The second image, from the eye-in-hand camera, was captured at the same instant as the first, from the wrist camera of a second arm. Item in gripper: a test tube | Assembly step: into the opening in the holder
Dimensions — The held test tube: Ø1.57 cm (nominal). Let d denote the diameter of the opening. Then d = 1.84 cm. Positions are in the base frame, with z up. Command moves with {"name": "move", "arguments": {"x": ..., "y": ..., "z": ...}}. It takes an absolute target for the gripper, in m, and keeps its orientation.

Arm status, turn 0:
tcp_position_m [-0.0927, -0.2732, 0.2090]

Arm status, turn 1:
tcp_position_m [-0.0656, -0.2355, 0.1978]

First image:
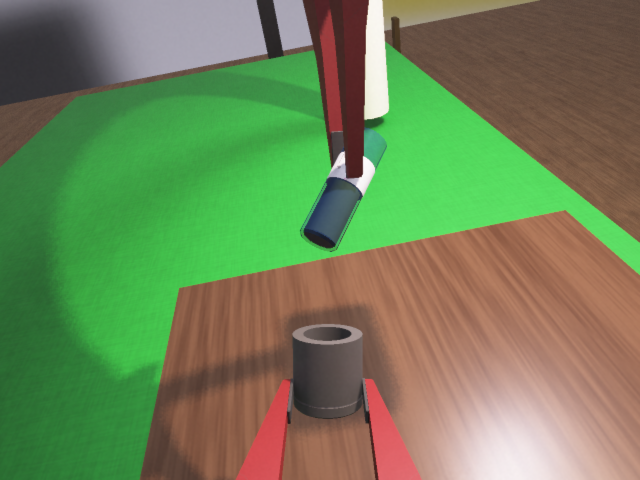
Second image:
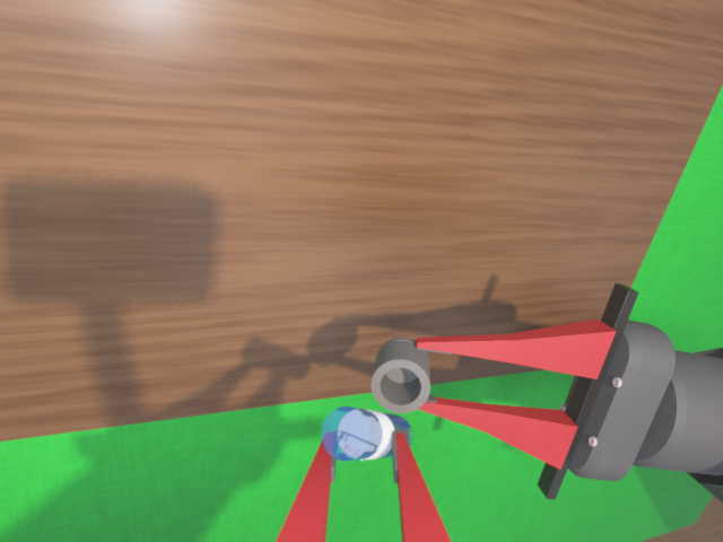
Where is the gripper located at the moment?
[-0.0656, -0.2355, 0.1978]
